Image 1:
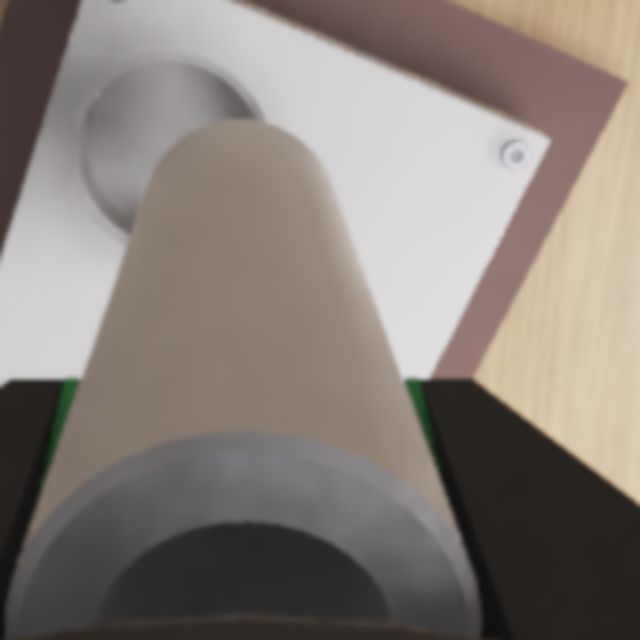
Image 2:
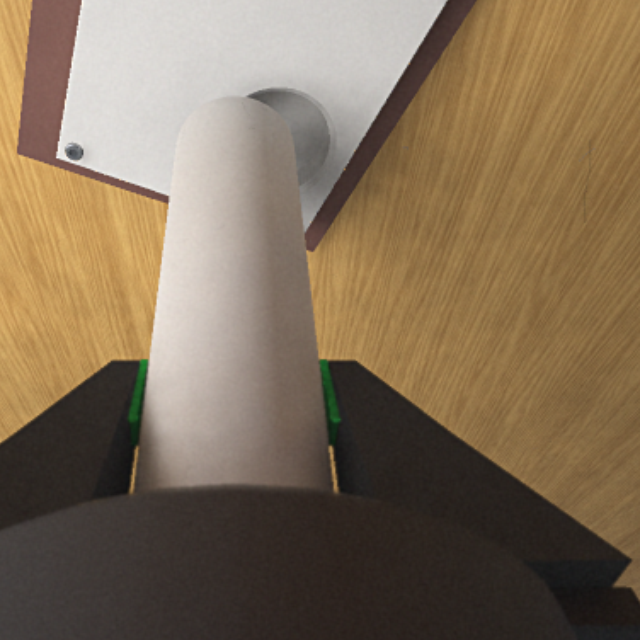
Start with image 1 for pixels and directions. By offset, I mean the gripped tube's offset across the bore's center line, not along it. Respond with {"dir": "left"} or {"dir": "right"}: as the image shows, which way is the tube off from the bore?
{"dir": "right"}
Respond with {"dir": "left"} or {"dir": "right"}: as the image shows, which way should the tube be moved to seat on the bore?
{"dir": "left"}
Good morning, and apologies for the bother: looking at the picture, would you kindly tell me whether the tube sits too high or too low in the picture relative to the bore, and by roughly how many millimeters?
Too low, by 8 mm
